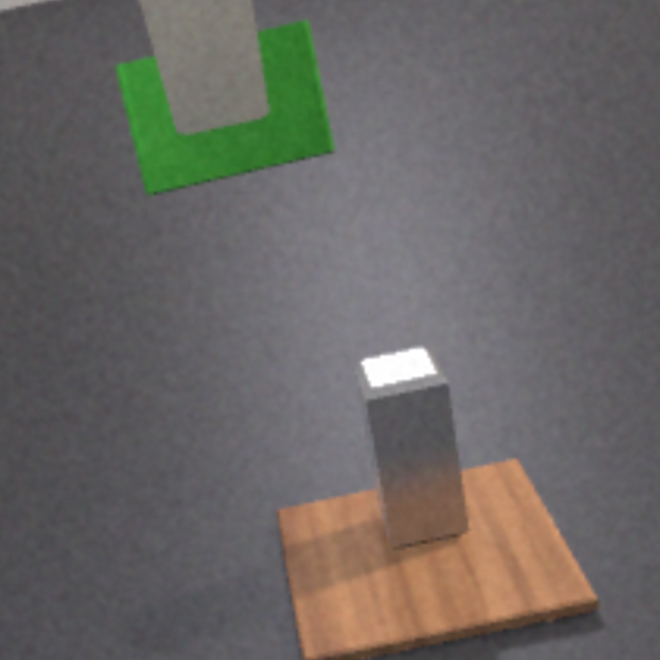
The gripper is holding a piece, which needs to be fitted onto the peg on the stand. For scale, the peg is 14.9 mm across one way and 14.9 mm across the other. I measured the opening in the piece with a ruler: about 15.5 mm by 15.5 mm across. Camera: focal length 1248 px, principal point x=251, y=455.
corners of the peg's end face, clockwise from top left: x=362, y=361, x=422, y=348, x=435, y=372, x=372, y=386
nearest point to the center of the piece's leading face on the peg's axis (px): x=357, y=116
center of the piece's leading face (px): x=241, y=172
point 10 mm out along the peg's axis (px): x=389, y=316
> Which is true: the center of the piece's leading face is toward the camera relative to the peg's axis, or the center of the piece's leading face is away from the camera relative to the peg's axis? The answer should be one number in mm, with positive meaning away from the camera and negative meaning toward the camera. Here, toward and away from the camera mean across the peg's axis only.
-20.5
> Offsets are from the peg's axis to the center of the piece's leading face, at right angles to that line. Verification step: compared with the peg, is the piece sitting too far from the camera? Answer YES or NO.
NO
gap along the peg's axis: 46.0 mm
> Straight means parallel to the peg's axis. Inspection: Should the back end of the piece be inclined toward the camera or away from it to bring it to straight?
The back end should be inclined 14° toward the camera.
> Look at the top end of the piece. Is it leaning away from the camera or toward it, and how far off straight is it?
Away from the camera, 14 degrees
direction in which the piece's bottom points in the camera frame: [0.22, 0.95, 0.23]
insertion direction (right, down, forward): [0.20, 0.87, 0.46]
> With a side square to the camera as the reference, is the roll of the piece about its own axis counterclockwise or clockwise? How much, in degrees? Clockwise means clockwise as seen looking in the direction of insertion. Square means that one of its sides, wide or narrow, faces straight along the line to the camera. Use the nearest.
1 degree clockwise
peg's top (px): x=398, y=366
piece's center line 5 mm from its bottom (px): x=233, y=139
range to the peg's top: 22.9 cm
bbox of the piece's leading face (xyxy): [145, 152, 336, 196]
